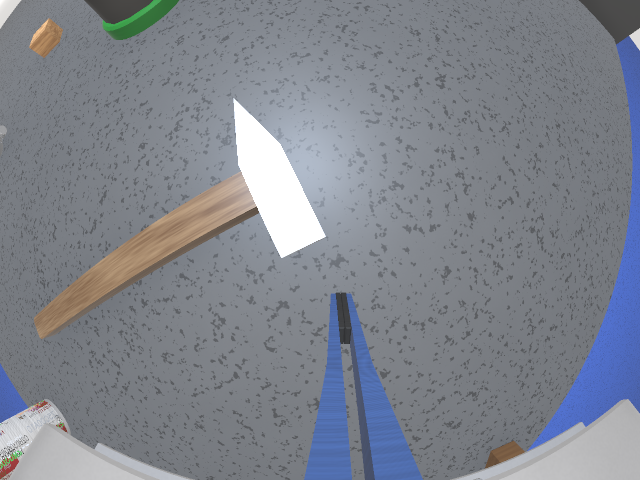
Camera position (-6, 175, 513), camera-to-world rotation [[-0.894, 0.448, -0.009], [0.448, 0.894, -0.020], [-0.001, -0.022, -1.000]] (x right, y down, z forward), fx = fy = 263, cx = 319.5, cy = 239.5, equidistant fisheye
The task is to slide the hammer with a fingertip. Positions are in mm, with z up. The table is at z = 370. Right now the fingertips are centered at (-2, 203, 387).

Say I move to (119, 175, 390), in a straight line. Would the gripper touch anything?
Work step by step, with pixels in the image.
Path of the gripper's tip: (340, 300) to (134, 338)
Height above the table: 17 mm to 20 mm
Nothing is in the way.
Answer: No

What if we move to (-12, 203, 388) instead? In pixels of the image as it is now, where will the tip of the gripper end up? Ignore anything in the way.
(358, 291)
